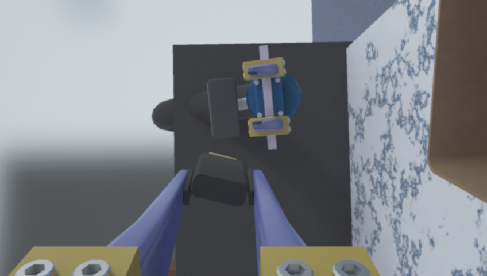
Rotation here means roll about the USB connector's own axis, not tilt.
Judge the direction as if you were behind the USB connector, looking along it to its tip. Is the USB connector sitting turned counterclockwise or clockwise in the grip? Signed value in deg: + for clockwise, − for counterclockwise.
14.0
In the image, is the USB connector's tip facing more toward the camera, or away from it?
away
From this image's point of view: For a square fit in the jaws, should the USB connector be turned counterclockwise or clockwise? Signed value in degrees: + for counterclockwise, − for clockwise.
14.0
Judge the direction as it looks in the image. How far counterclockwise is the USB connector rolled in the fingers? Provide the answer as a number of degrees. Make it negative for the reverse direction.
-14.0
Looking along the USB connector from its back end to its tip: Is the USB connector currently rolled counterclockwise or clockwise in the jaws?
clockwise
